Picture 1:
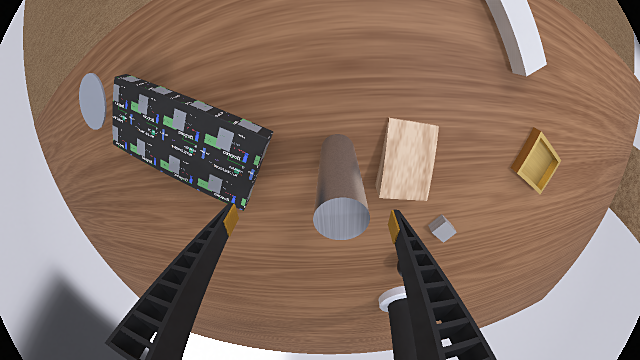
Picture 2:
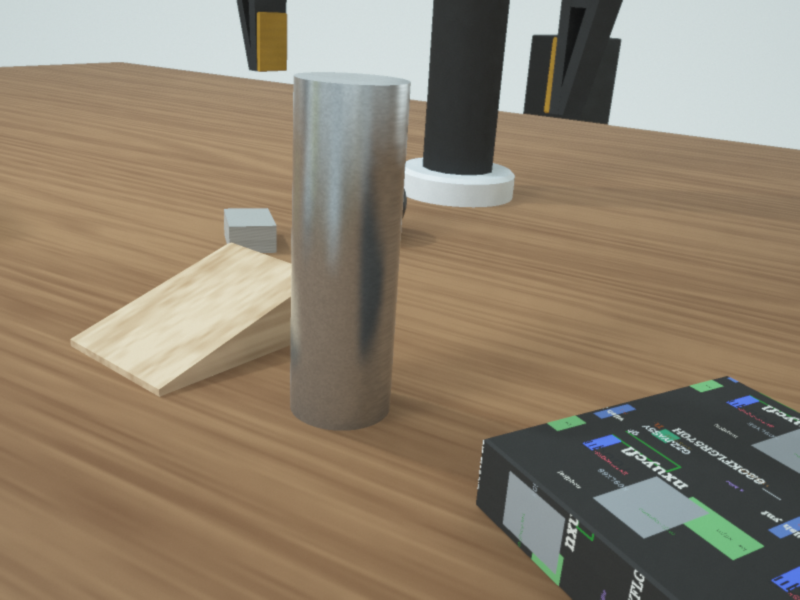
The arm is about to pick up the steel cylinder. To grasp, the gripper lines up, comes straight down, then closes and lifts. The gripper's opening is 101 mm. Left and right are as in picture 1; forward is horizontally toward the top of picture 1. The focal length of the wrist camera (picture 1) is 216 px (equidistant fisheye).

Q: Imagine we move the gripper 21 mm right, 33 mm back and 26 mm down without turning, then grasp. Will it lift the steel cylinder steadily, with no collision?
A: No.

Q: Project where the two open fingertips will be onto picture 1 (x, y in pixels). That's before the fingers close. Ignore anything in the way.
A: (279, 223) and (399, 226)

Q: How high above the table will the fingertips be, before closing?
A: 88 mm
